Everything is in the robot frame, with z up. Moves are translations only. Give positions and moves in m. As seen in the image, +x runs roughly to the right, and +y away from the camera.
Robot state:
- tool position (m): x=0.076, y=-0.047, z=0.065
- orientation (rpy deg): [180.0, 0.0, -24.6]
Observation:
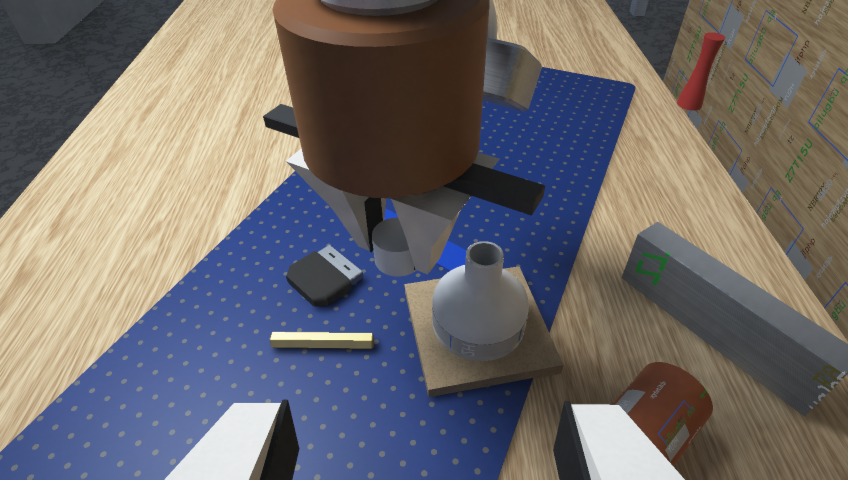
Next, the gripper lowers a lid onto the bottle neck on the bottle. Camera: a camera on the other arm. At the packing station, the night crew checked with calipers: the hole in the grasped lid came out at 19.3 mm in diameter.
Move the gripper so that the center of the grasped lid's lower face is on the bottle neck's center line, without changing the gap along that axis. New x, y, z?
x=0.116, y=-0.039, z=0.065
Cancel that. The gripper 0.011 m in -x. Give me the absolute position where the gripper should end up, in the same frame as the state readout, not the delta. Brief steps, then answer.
Now at x=0.076, y=-0.047, z=0.065
Move by x=-0.011, y=0.000, z=0.000
x: 0.076 - 0.011 = 0.065
y: -0.047 + 0.000 = -0.047
z: 0.065 + 0.000 = 0.065
Answer: x=0.065, y=-0.047, z=0.065
